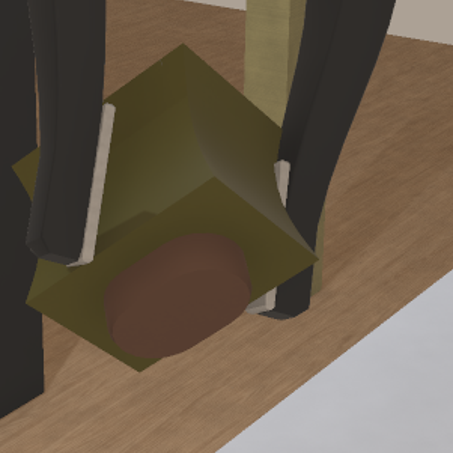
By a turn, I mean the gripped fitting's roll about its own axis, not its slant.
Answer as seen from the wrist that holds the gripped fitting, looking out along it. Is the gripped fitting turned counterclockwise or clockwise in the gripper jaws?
Counterclockwise
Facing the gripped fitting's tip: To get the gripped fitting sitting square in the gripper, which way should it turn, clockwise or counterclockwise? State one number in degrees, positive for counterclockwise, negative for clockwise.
21
